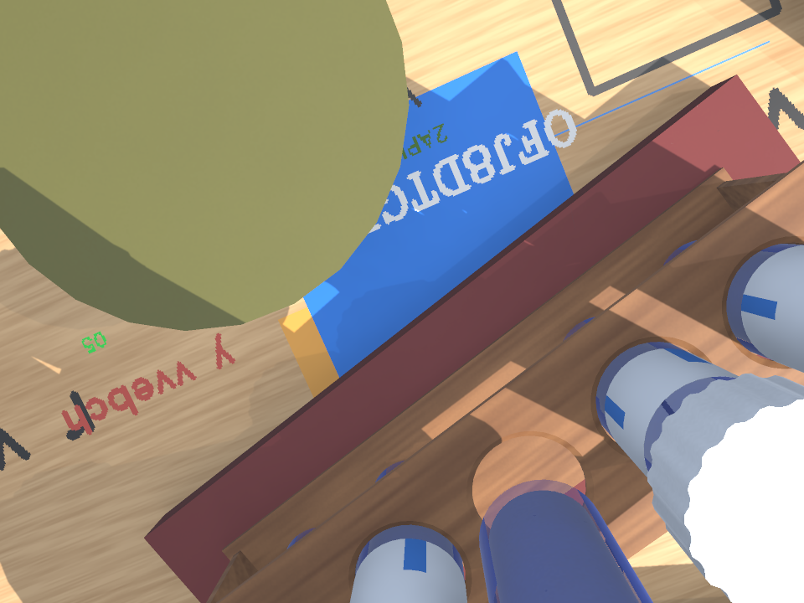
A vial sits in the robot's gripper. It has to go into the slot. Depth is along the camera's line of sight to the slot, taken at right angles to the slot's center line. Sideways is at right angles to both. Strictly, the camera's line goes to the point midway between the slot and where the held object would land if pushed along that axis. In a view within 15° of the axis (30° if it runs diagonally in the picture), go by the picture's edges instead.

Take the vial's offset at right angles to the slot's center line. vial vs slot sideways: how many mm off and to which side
1.2 mm, left

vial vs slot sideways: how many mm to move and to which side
1.2 mm, right

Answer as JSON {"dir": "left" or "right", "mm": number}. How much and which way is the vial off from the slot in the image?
{"dir": "left", "mm": 1.2}

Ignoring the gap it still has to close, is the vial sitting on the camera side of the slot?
No

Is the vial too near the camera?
No
